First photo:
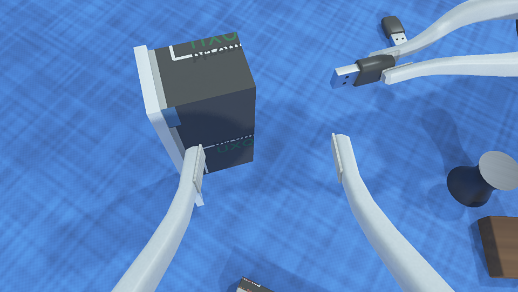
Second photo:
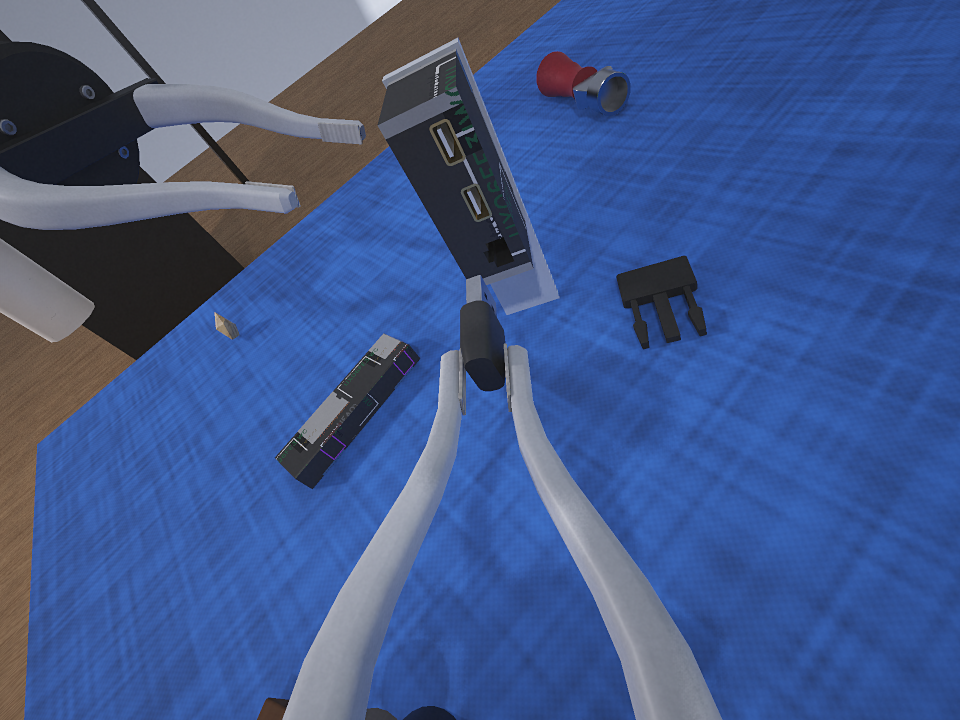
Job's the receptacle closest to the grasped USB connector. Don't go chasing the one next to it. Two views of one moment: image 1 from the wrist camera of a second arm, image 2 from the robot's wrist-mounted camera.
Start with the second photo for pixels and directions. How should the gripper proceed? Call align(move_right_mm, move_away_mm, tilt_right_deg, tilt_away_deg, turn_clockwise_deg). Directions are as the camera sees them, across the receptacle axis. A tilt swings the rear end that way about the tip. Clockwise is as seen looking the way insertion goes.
align(0.1, 0.1, 0, 0, 0)

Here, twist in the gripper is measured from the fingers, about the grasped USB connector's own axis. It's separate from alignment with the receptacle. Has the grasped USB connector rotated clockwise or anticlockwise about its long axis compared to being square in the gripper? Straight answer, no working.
Anticlockwise

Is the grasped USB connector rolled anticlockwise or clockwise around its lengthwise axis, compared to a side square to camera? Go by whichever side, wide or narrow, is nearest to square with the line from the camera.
Anticlockwise

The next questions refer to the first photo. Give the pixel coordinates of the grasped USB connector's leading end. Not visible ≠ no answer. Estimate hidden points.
(333, 79)

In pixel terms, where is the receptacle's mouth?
(243, 101)

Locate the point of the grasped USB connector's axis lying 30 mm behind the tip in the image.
(387, 66)

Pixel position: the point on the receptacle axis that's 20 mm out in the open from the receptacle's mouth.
(283, 91)

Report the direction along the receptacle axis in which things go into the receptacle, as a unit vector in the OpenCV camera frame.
[-0.96, 0.26, -0.15]

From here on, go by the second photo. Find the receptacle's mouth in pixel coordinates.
(476, 203)

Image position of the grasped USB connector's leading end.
(481, 291)

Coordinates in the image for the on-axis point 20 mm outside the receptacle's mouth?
(478, 236)

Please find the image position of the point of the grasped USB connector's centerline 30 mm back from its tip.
(485, 373)

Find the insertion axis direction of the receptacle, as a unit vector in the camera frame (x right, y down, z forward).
[-0.03, -0.75, 0.66]

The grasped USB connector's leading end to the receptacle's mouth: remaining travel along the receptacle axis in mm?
46.8 mm

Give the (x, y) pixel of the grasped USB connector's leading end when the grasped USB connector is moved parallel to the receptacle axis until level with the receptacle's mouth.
(476, 203)

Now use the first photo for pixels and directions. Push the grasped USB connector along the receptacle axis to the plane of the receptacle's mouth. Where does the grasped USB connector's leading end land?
(243, 101)
